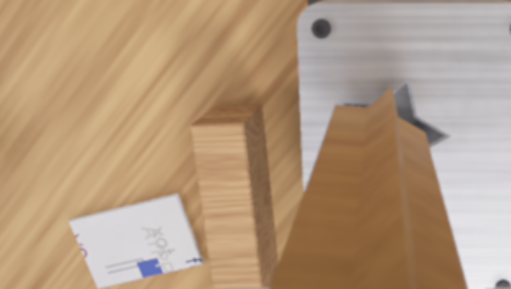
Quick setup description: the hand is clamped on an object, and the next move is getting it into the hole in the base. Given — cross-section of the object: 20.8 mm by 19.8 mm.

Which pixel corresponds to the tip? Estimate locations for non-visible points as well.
(376, 131)
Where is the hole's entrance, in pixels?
(389, 136)
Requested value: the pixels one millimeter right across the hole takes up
4.2
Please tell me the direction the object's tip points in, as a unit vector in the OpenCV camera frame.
[0.00, -0.27, 0.96]
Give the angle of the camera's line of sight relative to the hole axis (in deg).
16
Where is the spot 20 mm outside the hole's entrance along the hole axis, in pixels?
(389, 162)
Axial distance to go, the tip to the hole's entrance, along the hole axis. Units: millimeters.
7.5 mm
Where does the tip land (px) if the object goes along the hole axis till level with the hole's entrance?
(376, 122)
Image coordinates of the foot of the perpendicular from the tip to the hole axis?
(389, 145)
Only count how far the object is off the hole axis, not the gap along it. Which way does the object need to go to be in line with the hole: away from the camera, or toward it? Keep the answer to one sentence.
It needs to go away from the camera.
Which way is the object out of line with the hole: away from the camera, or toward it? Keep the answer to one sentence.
It is out of line toward the camera.
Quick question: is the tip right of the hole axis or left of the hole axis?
Left
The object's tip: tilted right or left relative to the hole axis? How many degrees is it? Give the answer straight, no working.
0 deg
